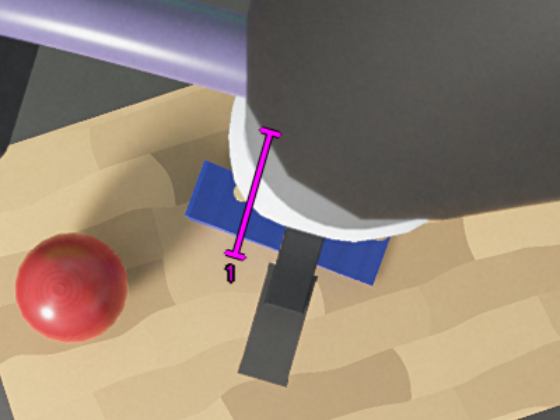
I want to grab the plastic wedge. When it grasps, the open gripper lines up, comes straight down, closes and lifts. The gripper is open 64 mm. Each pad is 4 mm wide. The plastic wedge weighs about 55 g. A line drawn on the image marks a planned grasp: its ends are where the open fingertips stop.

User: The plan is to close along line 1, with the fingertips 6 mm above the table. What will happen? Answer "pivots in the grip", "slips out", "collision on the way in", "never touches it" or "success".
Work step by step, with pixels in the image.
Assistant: Open fingertips: (235, 255) and (270, 132)
Way in: clear.
The fingers overlap it by 29 mm from their tips.
Width at the pads: 26 mm
Once gripped, the pads press on it about 10° from head-on.
Weight: about 55 g
Center of mass: (264, 217), 9 mm horizontally from the middle of where it's gripped
The pads can hold that.
Answer: success
